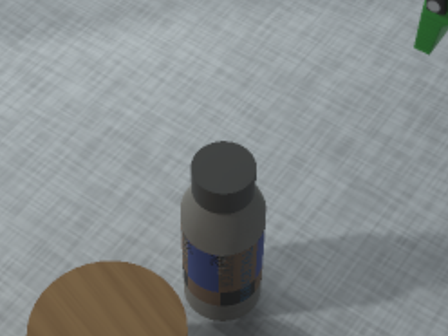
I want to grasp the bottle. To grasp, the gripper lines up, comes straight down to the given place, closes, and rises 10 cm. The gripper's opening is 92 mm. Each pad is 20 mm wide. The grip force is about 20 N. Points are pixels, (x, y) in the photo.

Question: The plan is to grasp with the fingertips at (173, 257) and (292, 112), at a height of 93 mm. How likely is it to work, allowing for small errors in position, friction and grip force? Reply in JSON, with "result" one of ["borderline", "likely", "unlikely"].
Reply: {"result": "likely"}
